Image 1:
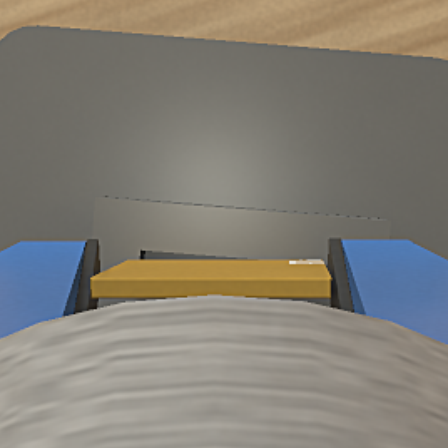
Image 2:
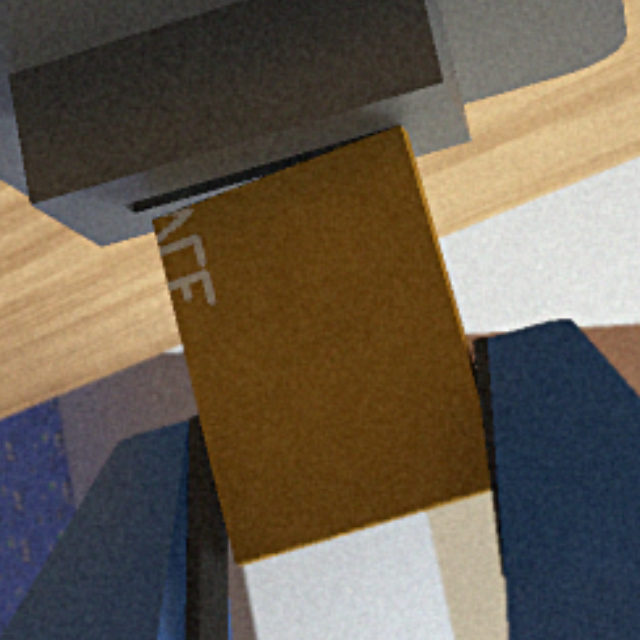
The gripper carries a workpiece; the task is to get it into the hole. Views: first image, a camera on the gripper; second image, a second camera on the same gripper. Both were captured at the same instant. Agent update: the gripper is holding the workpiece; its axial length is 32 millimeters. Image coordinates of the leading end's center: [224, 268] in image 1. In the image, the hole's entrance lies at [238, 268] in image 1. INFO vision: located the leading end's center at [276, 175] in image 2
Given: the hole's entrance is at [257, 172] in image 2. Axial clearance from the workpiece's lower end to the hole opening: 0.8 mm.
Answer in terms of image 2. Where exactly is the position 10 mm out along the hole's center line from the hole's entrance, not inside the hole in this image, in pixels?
[278, 279]

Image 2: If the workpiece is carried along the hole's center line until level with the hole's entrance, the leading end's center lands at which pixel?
[275, 166]

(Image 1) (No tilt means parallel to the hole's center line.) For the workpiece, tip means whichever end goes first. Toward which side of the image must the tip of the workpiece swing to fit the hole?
Left

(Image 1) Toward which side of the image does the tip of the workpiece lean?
Right

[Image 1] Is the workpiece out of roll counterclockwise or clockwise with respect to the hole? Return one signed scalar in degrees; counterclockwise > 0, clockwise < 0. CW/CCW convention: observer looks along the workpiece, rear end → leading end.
5

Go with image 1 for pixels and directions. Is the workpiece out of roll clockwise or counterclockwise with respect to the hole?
counterclockwise

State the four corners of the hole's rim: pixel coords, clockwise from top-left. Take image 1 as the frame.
[140, 250], [338, 265], [336, 287], [138, 271]

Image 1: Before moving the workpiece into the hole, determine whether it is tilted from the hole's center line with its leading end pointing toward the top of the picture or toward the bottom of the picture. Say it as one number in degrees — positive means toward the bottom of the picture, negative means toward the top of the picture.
0

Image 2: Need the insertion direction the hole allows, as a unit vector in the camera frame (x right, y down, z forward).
[-0.20, -0.96, 0.19]

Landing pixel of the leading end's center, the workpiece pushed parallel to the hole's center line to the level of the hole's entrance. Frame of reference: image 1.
[224, 267]

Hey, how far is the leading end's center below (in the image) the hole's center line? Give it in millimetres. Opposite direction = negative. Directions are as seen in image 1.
-0.1

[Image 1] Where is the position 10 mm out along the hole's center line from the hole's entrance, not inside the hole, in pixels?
[240, 273]

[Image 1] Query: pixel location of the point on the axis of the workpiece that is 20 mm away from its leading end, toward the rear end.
[216, 279]

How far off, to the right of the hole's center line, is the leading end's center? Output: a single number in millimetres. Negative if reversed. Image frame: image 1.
-1.7

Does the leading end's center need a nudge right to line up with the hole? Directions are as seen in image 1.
yes
